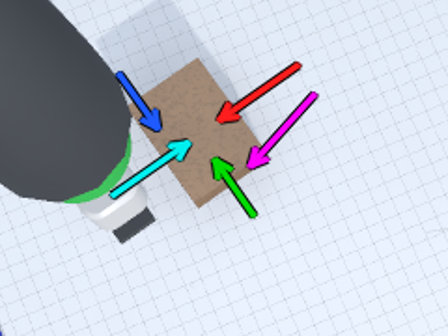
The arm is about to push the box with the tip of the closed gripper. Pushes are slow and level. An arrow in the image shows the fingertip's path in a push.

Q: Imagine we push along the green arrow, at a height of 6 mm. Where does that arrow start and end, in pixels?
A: From [253, 214] to [215, 160]

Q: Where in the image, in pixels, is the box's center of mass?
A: [198, 133]

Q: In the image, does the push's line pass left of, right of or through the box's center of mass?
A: Through it

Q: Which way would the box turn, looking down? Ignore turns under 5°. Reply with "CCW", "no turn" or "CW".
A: no turn
